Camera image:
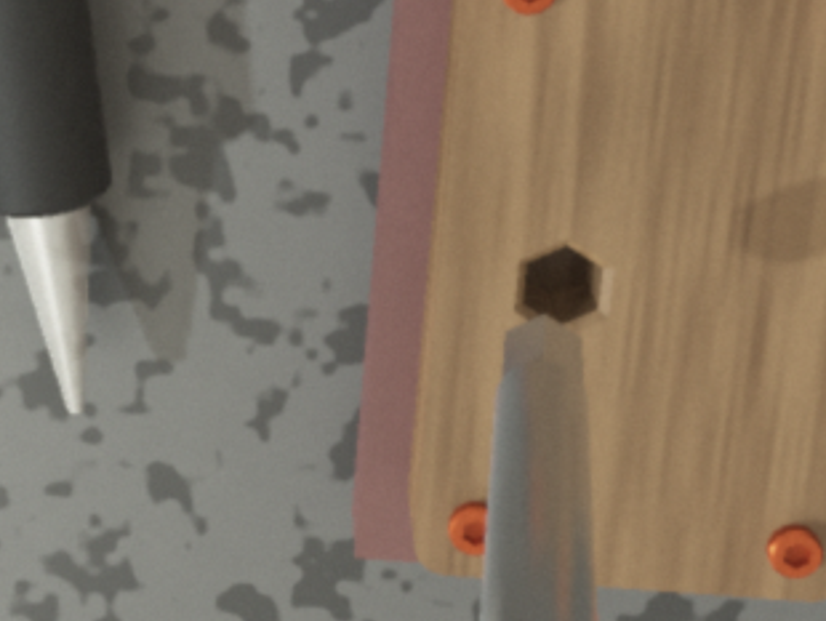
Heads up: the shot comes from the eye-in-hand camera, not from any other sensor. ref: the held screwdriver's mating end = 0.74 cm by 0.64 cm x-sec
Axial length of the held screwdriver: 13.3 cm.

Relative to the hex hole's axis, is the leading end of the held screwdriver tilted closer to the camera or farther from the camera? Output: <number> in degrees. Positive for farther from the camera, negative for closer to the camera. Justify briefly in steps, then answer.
Leading end at (542, 352)
30 mm back along its center line: (539, 527)
If it were straight, that would be at (596, 533)
The difference has a component of 19.7 px closer to the camera
At about 13.14 px/mm, that's 19.7 / 13.14 = 1.5 mm
Its tail end leans asin(1.5 / 30) = 3° that way, so its leading end points farther from the camera
Final answer: 3

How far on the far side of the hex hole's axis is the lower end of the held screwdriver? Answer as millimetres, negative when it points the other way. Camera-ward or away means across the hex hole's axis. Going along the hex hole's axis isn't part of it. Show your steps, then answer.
Leading end at (542, 352), hex hole at (564, 289)
Gap along the axis ≈ 14.9 mm
Pushed straight in, it lands at (521, 285)
Its miss has a component of 16.5 px closer to the camera
Scale that way ≈ 10.23 px/mm
Offset = 16.5 / 10.23 = 1.6 mm
Final answer: -1.6

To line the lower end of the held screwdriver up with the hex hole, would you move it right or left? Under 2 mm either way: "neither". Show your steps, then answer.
Leading end at (542, 352), hex hole at (564, 289)
Gap along the axis ≈ 14.9 mm
Pushed straight in, it lands at (521, 285)
Its miss has a component of 39.0 px left
Scale that way ≈ 11.0 px/mm
Offset = 39.0 / 11.0 = 3.5 mm
Final answer: right

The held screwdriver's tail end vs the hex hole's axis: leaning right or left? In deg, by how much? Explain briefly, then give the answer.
Leading end at (542, 352)
30 mm back along its center line: (539, 527)
If it were straight, that would be at (596, 533)
The difference has a component of 52.2 px left
At about 14.5 px/mm, that's 52.2 / 14.5 = 3.6 mm
Its tail end leans asin(3.6 / 30) = 7° that way, so its leading end points right
Final answer: left, 7°

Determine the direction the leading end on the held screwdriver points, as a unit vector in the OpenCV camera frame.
[0.17, -0.23, 0.96]
